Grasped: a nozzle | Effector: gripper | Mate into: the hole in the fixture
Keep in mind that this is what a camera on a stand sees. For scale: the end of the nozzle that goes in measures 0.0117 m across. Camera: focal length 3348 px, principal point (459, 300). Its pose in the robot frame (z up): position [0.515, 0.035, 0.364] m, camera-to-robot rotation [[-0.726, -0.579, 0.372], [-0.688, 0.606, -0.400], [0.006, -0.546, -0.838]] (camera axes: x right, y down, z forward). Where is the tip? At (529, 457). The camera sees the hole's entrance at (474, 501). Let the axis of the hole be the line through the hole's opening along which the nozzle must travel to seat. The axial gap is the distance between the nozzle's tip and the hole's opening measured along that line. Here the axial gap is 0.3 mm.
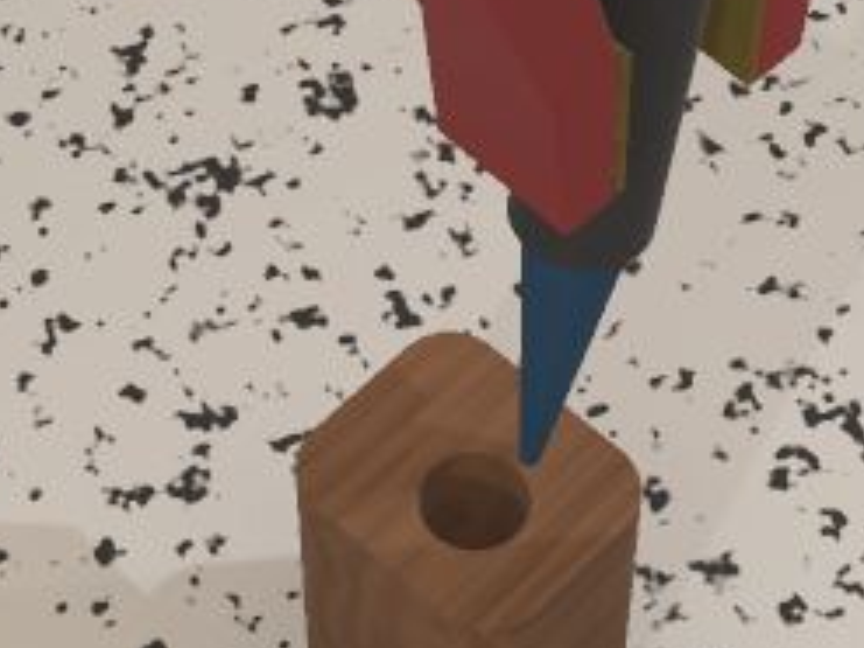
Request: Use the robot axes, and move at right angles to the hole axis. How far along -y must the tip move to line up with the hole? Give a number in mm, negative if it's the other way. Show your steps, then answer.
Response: Move right ≈ -5.9 mm, along [-0.75, -0.66, 0.00]
Move to the far side ≈ -5.5 mm, along [0.66, -0.75, 0.00]
y: -5.9 × -0.66 + -5.5 × -0.75 = 8.0 mm
=> -8.0

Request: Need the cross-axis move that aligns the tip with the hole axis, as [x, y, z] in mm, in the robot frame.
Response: [0.7, 8.0, 0.0]

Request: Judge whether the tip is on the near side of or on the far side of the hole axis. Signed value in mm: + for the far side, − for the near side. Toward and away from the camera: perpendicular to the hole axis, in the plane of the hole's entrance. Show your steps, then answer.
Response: Tip at (529, 457), hole at (474, 501)
Gap along the axis ≈ 0.3 mm
Pushed straight in, it lands at (529, 458)
Its miss has a component of 44.3 px to the far side
Scale that way ≈ 7.98 px/mm
Offset = 44.3 / 7.98 = 5.6 mm
=> +5.6

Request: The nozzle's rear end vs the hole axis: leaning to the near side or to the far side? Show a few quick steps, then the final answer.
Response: Tip at (529, 457)
50 mm back along its center line: (594, 152)
If it were straight, that would be at (542, 194)
The difference has a component of 47.6 px to the far side
At about 8.42 px/mm, that's 47.6 / 8.42 = 5.7 mm
Its rear end leans asin(5.7 / 50) = 7° that way, so its tip points to the near side
=> far side

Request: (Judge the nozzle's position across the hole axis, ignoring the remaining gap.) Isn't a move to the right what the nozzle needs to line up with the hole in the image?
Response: No

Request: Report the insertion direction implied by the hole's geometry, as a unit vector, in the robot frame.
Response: [0.00, 0.00, -1.00]

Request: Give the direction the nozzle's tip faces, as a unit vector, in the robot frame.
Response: [0.00, 0.15, -0.99]

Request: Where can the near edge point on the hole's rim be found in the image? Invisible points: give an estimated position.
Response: (472, 550)

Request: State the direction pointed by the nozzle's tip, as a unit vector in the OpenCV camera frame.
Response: [-0.11, 0.63, 0.77]
